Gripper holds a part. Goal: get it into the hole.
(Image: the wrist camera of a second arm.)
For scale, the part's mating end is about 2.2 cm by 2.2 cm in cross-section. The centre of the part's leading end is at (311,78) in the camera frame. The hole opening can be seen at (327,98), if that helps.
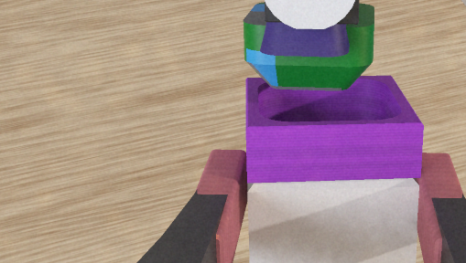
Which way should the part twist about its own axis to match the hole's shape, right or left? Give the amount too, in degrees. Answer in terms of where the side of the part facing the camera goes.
right, 9.1 degrees
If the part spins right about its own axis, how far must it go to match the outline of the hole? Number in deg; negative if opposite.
9.1
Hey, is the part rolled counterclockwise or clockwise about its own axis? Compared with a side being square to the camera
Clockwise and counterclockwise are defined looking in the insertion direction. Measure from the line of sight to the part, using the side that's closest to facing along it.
clockwise
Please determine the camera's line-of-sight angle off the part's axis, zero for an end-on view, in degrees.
74.0 degrees
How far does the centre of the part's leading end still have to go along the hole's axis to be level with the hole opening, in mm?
3.8 mm
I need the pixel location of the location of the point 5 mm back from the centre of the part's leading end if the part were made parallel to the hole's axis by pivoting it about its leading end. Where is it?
(311,52)
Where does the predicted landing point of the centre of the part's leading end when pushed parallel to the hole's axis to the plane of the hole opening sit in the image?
(311,98)
